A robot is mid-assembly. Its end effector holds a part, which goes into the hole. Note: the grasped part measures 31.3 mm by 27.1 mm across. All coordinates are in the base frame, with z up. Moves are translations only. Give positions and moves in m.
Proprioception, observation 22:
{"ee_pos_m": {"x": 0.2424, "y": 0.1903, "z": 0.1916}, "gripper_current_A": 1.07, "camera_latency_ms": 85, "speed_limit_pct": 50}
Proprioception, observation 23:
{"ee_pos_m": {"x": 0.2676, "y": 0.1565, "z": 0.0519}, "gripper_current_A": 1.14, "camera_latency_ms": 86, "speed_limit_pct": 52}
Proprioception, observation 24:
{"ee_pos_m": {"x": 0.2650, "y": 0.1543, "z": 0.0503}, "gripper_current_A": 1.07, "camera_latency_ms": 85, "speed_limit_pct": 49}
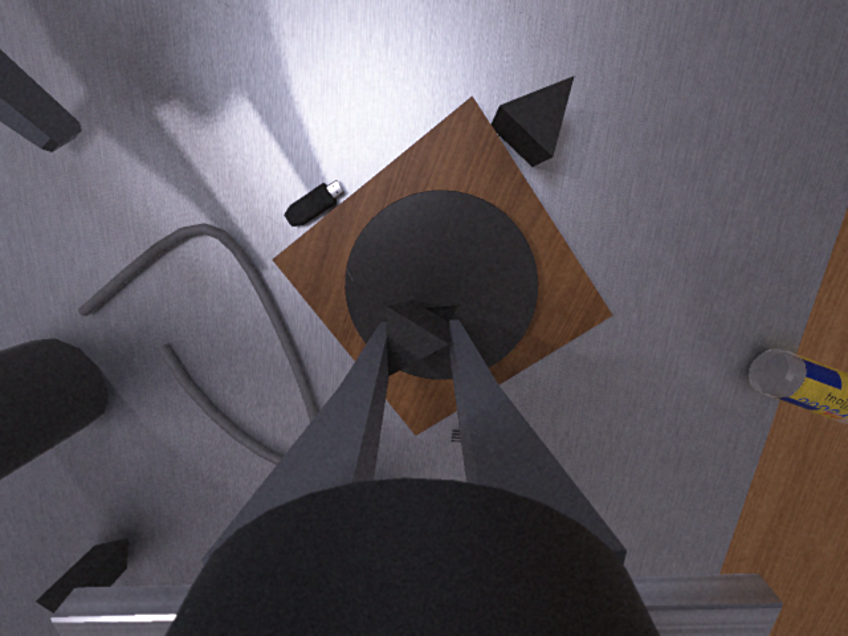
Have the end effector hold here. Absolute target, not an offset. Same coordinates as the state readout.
{"x": 0.2650, "y": 0.1543, "z": 0.0503}
